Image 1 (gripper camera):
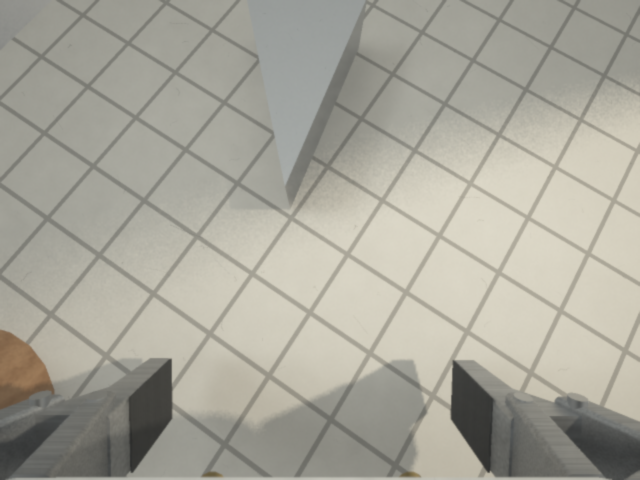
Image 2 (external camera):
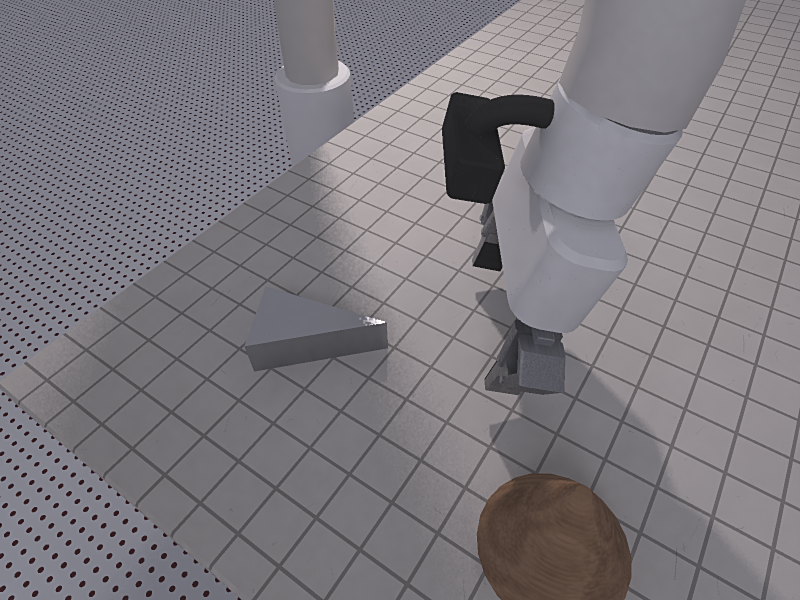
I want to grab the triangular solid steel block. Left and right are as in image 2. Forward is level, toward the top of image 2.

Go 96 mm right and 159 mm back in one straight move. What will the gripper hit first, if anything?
The cone
